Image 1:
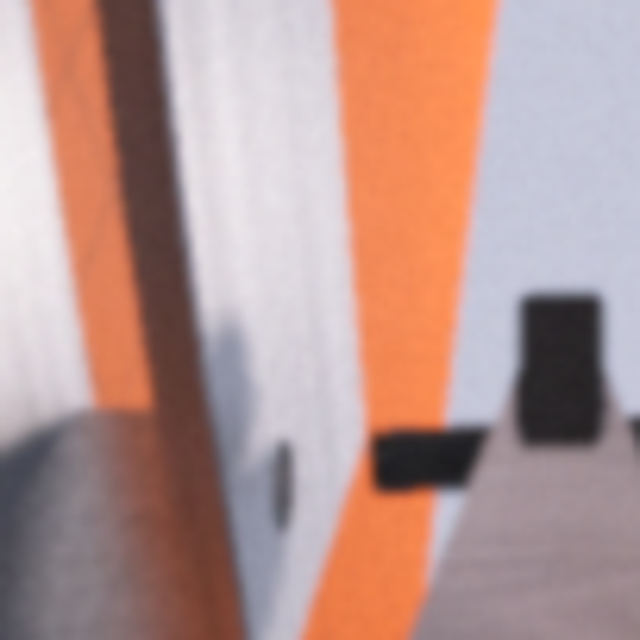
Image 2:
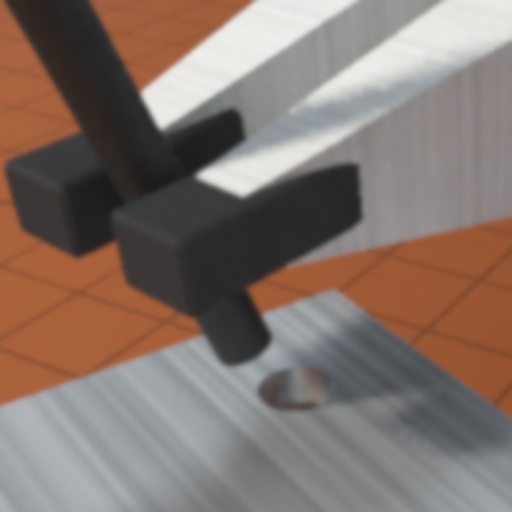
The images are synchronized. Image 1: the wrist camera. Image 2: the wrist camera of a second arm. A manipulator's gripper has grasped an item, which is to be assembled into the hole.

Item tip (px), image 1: [373, 462]
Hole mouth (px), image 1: [283, 485]
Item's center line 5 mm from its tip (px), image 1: [431, 459]
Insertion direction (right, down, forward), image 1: [-1.00, -0.02, 0.06]
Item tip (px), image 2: [245, 346]
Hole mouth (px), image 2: [296, 388]
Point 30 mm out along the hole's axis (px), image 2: [274, 103]
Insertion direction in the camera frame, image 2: [-0.02, 0.83, 0.56]
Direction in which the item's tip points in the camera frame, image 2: [0.30, 0.72, 0.63]
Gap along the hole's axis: 7 mm
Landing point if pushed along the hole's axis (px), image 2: [251, 402]
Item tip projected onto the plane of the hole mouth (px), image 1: [297, 460]
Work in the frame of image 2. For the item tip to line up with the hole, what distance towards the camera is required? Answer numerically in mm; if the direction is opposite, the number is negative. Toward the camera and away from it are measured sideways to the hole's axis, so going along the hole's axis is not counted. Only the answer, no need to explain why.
-2
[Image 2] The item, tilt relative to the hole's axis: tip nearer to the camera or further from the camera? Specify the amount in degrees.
3° further
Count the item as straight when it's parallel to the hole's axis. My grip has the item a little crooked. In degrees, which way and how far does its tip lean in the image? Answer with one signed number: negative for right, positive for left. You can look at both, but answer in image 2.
-19°
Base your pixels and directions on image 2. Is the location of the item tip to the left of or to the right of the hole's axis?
Left
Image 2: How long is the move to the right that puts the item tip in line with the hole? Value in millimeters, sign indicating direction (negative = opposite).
5
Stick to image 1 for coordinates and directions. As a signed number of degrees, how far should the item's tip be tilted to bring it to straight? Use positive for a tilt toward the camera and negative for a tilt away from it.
-19°
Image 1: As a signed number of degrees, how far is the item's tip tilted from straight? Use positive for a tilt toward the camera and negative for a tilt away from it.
+19°
